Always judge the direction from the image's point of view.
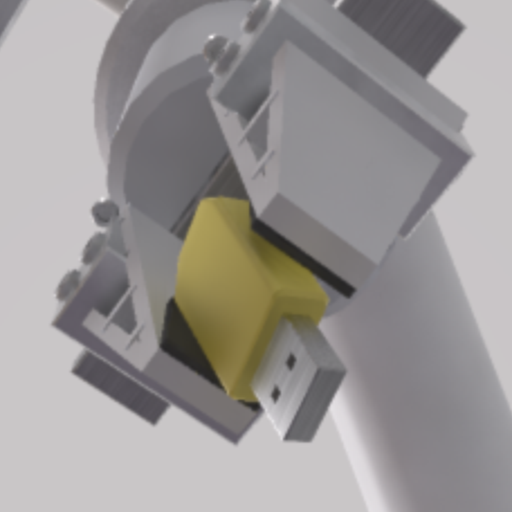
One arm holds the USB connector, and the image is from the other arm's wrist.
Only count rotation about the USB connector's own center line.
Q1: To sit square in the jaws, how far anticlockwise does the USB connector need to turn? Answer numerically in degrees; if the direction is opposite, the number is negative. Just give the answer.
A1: -17

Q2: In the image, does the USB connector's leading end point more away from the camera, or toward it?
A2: Toward
